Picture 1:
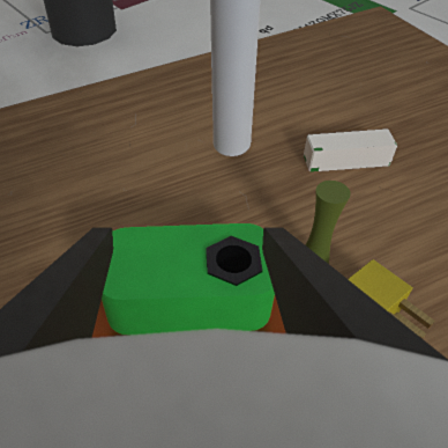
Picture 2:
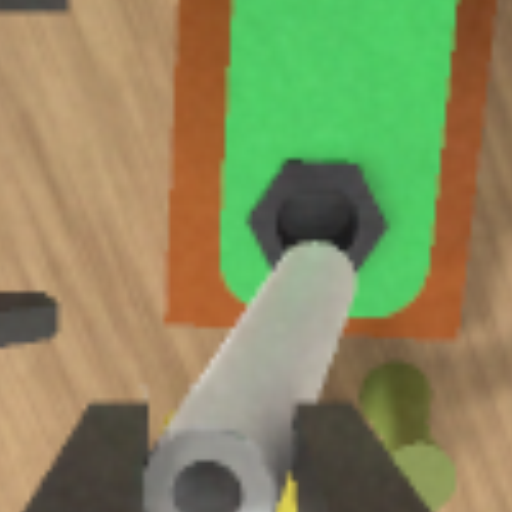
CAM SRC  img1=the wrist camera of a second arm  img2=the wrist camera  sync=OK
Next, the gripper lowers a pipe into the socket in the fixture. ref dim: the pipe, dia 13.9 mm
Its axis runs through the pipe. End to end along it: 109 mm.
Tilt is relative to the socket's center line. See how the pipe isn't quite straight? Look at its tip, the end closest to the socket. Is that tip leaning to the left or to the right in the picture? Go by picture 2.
Right
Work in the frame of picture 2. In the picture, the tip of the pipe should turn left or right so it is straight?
left
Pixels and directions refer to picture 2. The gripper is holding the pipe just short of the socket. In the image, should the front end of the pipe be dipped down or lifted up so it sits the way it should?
up
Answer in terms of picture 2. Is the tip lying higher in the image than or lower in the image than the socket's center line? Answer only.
Higher
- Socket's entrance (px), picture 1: (233, 258)
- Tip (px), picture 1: (231, 142)
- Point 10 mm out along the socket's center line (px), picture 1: (234, 245)
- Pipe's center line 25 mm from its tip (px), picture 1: (233, 87)
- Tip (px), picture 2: (314, 283)
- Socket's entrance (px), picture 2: (317, 224)
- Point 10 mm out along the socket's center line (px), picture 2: (318, 234)
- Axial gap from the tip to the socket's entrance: 73 mm
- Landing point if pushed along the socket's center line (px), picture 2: (304, 202)
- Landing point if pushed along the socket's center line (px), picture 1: (224, 264)
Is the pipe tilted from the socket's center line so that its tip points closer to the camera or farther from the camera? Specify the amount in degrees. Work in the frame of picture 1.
8° farther
